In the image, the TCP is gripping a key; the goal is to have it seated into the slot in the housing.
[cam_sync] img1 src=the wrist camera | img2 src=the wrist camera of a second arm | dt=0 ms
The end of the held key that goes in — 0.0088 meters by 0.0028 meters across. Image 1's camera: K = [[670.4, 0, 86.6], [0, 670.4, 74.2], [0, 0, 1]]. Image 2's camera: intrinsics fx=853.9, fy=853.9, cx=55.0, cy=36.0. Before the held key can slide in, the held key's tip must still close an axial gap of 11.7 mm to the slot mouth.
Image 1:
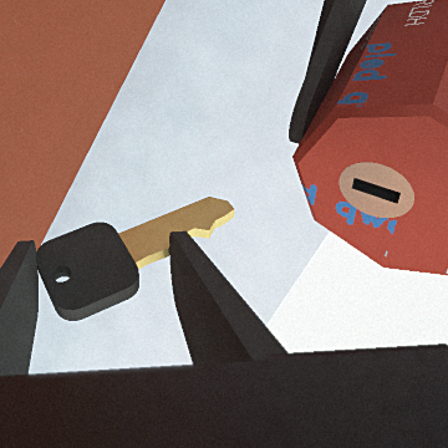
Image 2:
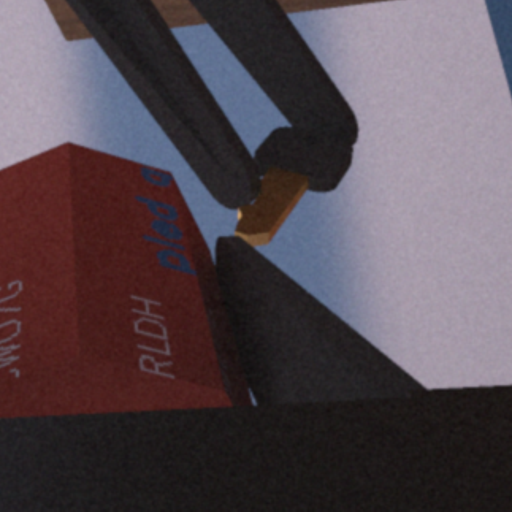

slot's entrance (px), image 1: (375, 190)
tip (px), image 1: (231, 209)
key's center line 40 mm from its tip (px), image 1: (64, 278)
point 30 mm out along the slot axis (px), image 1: (334, 298)
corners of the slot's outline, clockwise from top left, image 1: (354, 177), (400, 192), (397, 203), (351, 188)
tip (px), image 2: (240, 239)
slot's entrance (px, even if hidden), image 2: (105, 251)
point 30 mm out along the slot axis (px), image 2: (95, 157)
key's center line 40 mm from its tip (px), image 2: (310, 147)
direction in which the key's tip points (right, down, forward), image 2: [-0.56, 0.34, -0.75]
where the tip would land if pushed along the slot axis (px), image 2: (254, 280)
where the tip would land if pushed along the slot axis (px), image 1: (250, 176)

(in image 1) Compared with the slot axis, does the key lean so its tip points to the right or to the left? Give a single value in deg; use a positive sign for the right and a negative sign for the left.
34

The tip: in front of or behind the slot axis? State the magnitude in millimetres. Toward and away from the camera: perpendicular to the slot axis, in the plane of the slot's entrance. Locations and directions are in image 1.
behind, 13.2 mm

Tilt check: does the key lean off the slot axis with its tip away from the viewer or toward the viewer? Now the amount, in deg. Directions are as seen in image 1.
toward, 10°

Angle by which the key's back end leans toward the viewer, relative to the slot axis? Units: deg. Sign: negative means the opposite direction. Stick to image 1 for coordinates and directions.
-10

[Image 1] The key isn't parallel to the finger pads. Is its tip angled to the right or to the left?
right

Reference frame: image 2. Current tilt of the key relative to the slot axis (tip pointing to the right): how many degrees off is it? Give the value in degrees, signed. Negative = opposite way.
-34

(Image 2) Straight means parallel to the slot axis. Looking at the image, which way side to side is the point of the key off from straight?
Left
